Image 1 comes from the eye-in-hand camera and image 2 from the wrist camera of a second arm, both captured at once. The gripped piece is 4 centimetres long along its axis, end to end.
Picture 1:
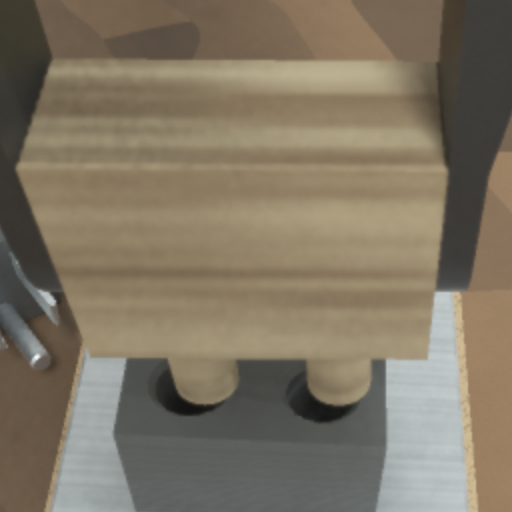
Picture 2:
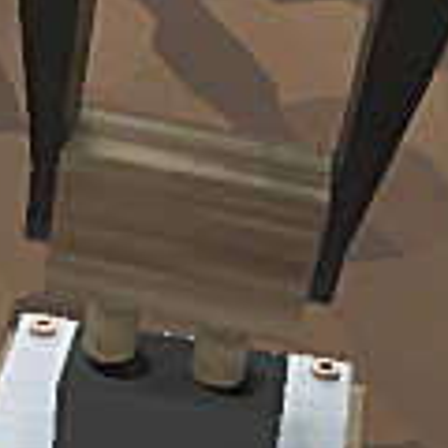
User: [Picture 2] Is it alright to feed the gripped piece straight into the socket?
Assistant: No. Swing the gripped piece's tail end 4° to the left, pivoting on its bottom. Shift the gripped piece 2.5 mm to the right. Then push it straight in.
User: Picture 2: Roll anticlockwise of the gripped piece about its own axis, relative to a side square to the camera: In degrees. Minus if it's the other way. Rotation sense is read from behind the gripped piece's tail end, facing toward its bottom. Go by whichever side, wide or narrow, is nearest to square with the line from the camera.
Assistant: -2
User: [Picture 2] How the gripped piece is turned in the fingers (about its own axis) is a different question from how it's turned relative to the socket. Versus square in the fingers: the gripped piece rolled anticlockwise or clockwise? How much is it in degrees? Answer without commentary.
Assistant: 0°
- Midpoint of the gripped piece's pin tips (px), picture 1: (273, 383)
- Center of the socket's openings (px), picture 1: (255, 387)
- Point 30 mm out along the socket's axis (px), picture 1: (246, 208)
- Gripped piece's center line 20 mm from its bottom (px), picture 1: (259, 271)
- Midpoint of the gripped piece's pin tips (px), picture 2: (162, 361)
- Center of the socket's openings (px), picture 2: (176, 368)
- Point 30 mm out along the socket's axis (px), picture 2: (193, 212)
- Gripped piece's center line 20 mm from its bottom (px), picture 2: (181, 261)
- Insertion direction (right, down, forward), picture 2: [-0.01, 0.78, 0.63]
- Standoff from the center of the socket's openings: 1.0 mm
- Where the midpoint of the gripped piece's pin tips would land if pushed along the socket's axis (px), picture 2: (161, 366)
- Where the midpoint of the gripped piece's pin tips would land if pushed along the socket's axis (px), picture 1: (273, 387)
